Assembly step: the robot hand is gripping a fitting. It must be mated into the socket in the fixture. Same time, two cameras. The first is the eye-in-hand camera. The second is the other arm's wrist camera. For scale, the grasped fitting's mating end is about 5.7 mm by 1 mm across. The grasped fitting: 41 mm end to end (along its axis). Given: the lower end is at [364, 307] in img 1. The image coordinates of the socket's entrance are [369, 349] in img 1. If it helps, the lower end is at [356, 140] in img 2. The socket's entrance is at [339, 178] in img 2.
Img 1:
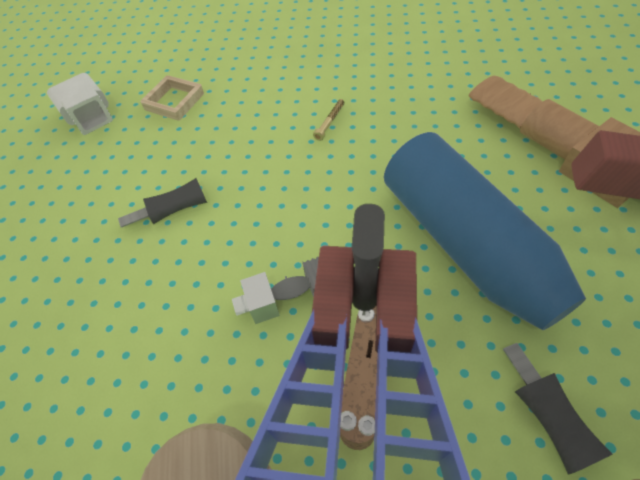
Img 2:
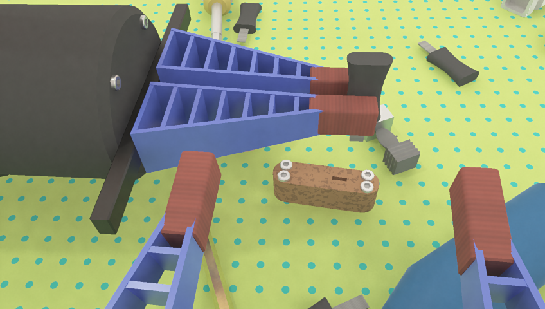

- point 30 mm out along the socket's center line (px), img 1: [373, 312]
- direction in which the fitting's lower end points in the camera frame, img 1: [0.09, 0.55, 0.83]
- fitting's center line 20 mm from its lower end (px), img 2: [362, 104]
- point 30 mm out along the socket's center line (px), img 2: [345, 132]
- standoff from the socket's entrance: 22.7 mm
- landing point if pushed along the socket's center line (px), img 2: [350, 174]
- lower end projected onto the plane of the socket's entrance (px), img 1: [362, 334]
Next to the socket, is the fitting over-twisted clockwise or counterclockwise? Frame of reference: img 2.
counterclockwise
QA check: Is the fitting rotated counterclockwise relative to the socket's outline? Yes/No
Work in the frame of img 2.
Yes
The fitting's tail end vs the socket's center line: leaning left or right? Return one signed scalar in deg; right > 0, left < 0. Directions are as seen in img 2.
0.0
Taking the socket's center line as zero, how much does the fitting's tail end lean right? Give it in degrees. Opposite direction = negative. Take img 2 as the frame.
0.0
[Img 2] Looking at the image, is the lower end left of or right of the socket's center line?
right
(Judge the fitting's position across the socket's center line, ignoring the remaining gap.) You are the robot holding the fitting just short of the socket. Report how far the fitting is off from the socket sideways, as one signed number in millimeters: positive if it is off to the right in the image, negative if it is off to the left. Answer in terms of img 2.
+4.5 mm
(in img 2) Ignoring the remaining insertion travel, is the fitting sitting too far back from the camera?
Yes.
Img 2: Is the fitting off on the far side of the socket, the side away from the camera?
Yes
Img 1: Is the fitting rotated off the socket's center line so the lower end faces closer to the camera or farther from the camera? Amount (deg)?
0.0°
